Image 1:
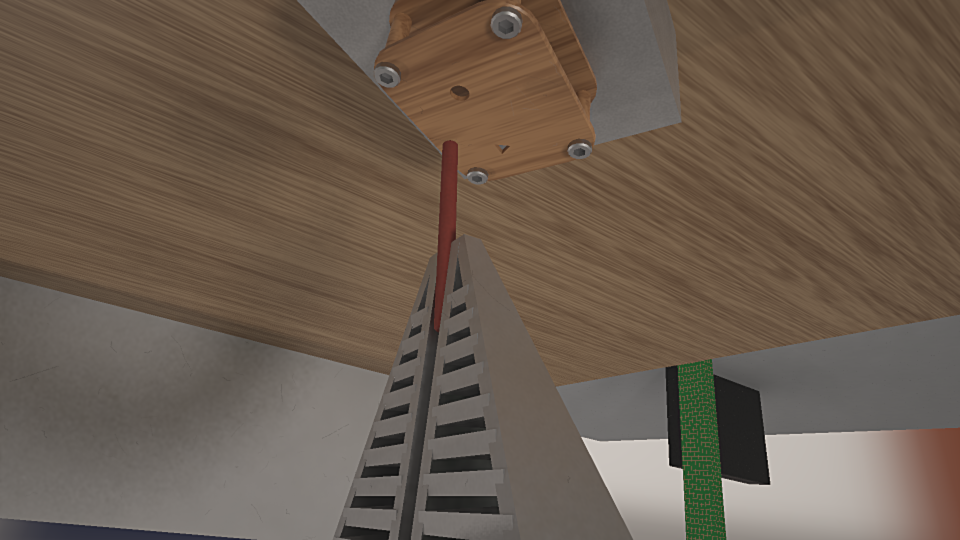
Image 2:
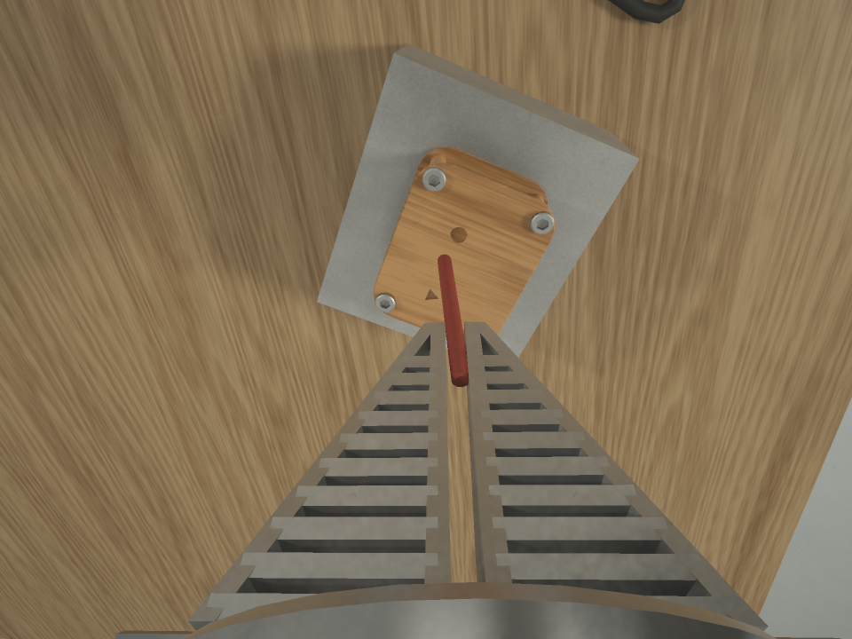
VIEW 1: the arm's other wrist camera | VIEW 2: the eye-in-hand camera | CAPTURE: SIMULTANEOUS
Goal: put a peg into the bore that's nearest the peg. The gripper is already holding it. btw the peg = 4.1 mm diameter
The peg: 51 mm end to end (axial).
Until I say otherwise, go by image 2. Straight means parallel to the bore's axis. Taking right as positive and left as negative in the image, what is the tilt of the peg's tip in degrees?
-7°

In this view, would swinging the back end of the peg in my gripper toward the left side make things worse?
No

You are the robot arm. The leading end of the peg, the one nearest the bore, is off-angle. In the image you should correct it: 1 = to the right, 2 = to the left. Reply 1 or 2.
1

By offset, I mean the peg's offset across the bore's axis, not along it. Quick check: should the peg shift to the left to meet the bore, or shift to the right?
It should shift to the right.

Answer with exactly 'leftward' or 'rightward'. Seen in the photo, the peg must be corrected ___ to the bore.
rightward

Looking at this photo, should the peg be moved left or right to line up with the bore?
It should be moved right.

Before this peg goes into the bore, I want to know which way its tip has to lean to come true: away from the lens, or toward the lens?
Away from the lens

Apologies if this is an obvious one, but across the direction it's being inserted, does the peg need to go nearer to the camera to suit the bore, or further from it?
nearer
